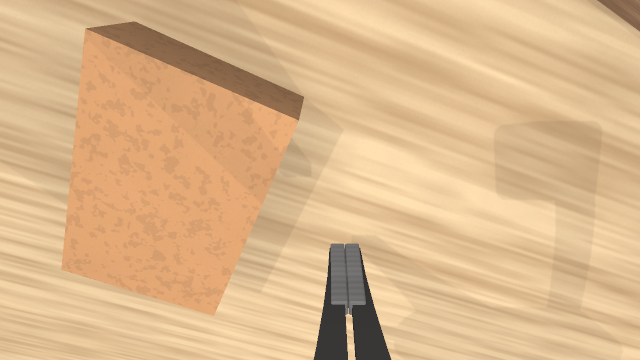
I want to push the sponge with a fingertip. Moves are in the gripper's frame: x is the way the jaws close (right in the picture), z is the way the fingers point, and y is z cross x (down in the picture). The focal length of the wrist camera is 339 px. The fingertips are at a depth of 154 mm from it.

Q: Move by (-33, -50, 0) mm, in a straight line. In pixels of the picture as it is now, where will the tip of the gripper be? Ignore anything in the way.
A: (260, 148)

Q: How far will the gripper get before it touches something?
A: About 42 mm

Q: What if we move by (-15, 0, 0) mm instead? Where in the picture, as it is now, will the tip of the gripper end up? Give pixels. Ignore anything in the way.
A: (311, 249)

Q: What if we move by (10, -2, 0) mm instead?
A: (367, 245)
